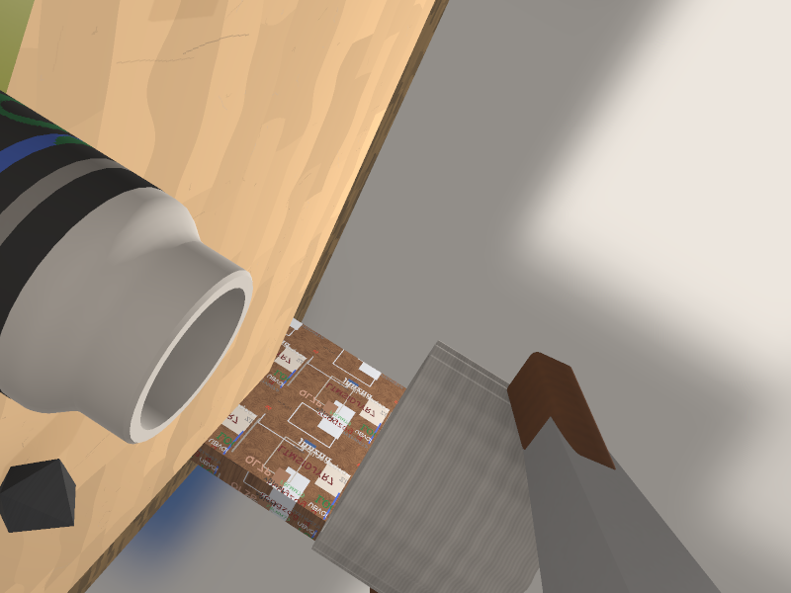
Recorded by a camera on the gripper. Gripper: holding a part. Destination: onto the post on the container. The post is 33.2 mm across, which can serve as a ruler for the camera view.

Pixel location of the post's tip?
(196, 358)
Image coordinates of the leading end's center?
(376, 440)
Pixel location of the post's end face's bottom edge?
(138, 442)
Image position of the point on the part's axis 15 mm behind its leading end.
(454, 489)
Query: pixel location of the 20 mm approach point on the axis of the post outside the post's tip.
(298, 423)
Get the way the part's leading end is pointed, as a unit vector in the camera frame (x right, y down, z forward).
[-0.85, -0.52, 0.08]
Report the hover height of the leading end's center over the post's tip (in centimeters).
3.22
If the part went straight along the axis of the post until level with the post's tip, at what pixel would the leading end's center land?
(215, 338)
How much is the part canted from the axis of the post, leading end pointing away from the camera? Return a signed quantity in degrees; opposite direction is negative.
0
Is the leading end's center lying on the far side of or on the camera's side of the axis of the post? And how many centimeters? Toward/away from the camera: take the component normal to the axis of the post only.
0.31 cm to the far side
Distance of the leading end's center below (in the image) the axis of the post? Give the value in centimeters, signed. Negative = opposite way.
-0.44
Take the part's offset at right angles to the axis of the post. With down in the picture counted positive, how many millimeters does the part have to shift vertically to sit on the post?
4.4 mm
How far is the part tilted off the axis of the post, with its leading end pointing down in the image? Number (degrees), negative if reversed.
0
